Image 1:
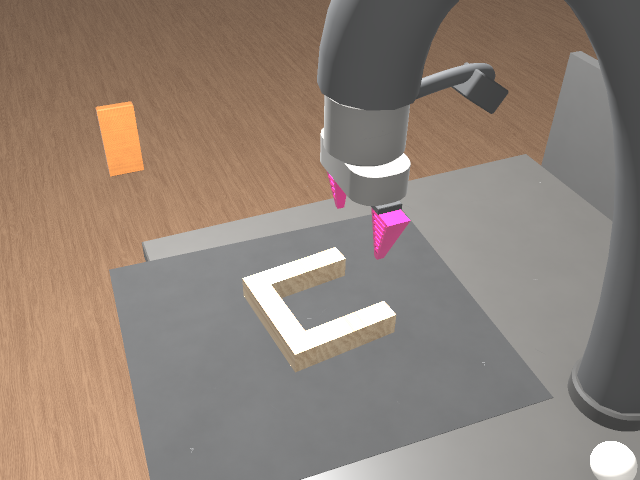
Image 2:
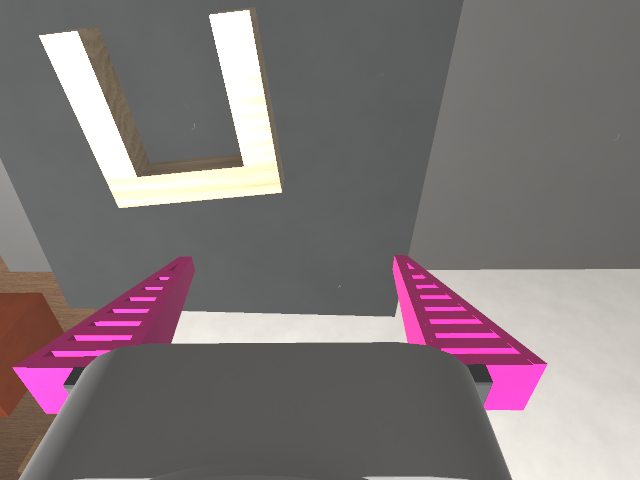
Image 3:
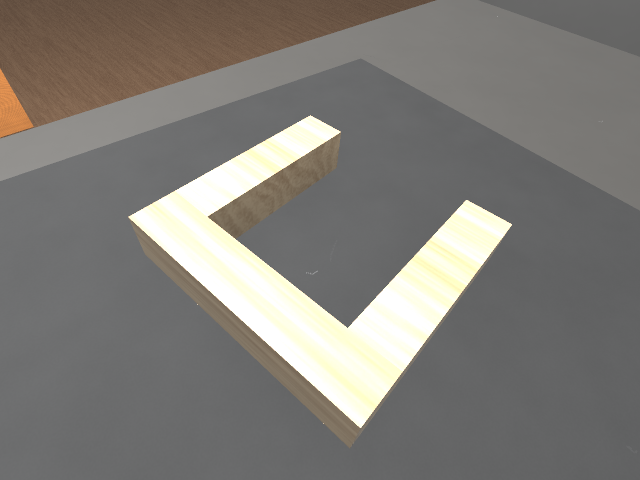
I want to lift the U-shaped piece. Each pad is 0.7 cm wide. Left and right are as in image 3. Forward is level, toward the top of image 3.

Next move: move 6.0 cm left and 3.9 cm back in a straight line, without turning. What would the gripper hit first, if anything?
Nothing
